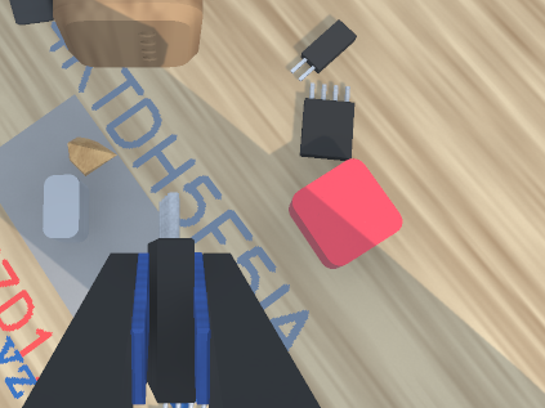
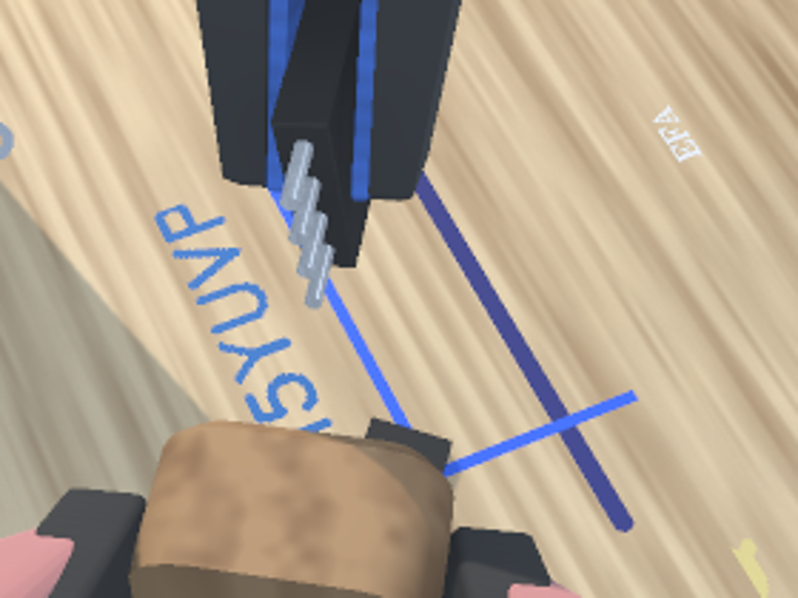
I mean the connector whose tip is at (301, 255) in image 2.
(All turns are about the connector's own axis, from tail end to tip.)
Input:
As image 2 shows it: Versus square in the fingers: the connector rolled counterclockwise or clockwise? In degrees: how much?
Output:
counterclockwise, 6 degrees
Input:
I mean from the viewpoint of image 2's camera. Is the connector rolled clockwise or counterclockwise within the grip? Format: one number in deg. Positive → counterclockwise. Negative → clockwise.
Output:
6
